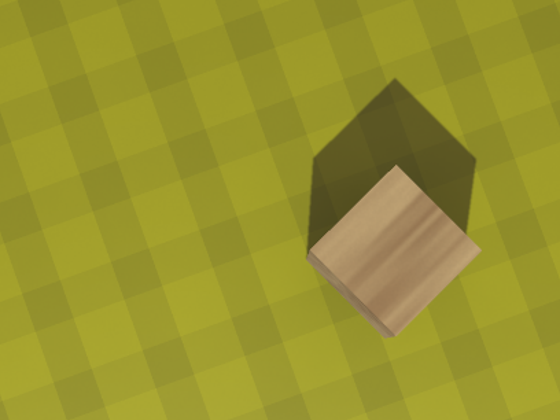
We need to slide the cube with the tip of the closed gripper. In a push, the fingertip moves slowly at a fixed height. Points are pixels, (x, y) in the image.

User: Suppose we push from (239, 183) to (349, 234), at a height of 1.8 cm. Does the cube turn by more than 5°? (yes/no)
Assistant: no
